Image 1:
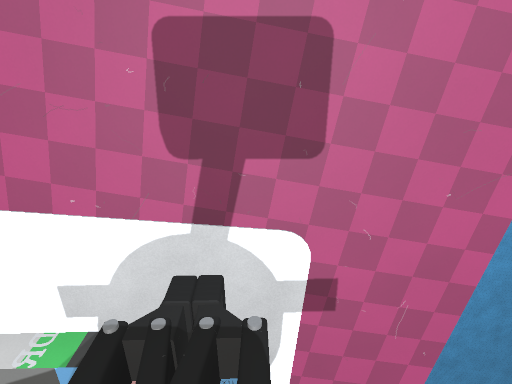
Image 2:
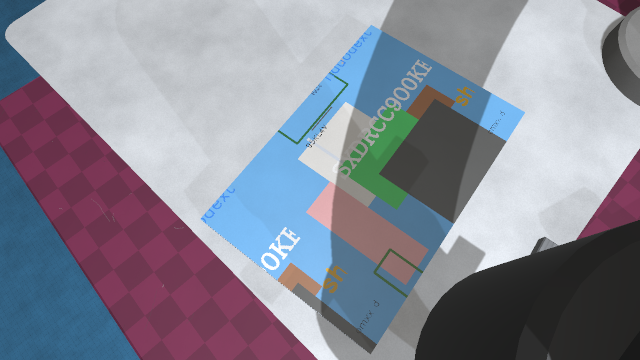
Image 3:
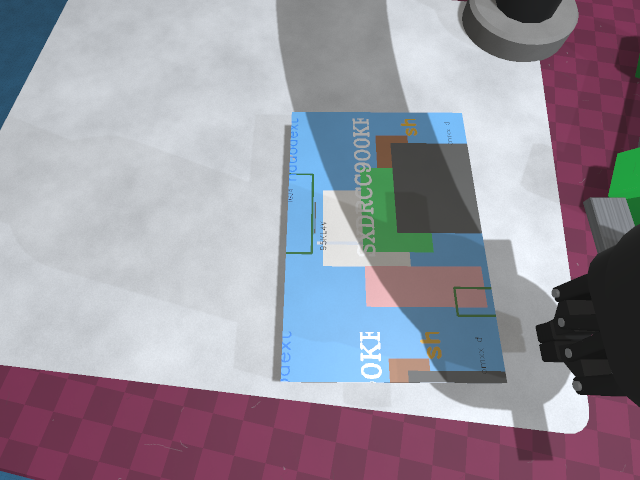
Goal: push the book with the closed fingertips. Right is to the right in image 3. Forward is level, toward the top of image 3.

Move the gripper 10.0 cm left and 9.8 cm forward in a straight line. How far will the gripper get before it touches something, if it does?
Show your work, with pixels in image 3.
Path of the gripper's tip: [556, 343] to [371, 191]
Height above the table: 1.6 cm to 1.6 cm
After 3.3 cm, a finger hits the book at [490, 300].
Answer: About 3.3 cm
